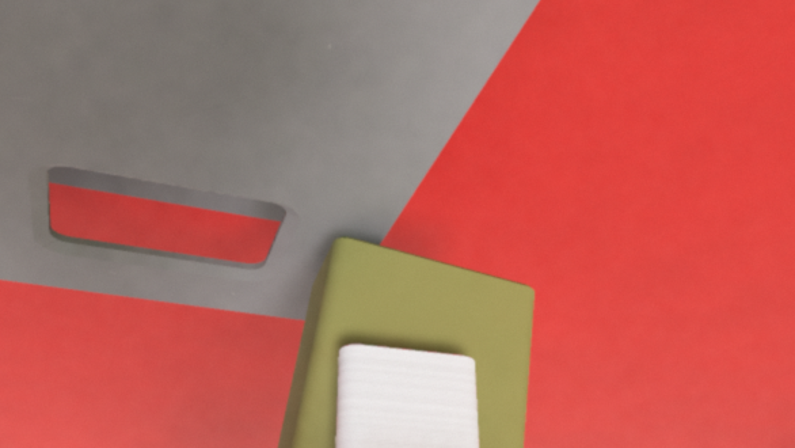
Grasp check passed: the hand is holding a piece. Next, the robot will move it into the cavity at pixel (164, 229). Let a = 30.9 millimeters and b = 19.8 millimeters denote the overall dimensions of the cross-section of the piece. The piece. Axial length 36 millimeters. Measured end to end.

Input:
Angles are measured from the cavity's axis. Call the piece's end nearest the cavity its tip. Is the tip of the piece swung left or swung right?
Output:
It's swung right.
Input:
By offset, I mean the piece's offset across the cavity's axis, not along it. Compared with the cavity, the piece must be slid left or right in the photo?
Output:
Left
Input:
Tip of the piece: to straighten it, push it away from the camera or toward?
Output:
Away
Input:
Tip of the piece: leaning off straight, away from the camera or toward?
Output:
Toward
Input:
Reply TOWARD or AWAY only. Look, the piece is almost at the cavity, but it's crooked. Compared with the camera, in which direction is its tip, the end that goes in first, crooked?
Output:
TOWARD
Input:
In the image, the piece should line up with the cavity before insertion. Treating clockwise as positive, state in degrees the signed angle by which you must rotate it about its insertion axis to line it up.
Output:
+3°
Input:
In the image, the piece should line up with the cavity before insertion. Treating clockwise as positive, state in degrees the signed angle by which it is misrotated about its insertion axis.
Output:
-3°
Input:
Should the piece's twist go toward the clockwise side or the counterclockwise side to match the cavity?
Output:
clockwise
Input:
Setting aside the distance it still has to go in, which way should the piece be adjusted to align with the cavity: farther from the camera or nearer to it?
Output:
Nearer
